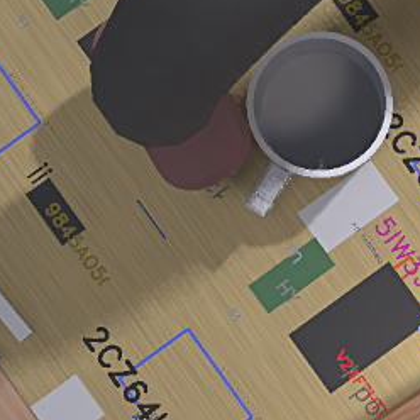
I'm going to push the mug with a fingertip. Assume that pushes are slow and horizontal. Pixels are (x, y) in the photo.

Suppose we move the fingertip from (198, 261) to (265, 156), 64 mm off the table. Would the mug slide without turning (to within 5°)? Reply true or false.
true
